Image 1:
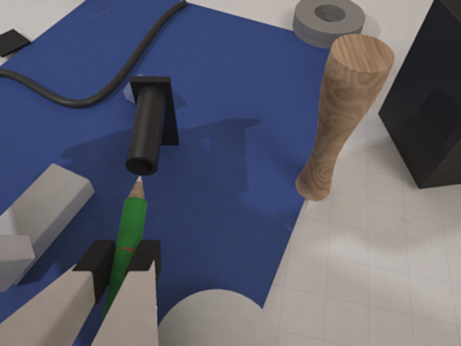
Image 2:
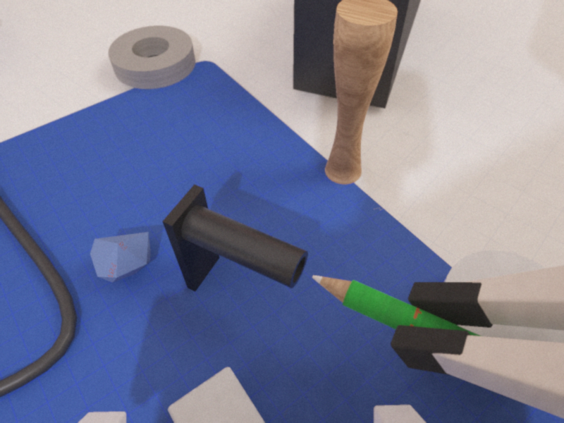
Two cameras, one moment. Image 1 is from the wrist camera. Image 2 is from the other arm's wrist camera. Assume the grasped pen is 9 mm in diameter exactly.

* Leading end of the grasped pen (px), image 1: (140, 176)
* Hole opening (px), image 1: (141, 166)
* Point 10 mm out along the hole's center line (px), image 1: (138, 186)
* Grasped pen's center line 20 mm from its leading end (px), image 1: (133, 218)
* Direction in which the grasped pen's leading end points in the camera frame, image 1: [-0.01, -0.81, 0.58]
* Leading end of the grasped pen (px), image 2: (312, 276)
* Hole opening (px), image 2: (299, 269)
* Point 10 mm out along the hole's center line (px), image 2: (326, 281)
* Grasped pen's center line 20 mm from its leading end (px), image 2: (368, 301)
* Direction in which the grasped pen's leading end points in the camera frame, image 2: [-0.88, -0.36, 0.30]
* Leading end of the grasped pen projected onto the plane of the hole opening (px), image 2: (299, 270)
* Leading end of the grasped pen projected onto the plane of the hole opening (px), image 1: (141, 167)
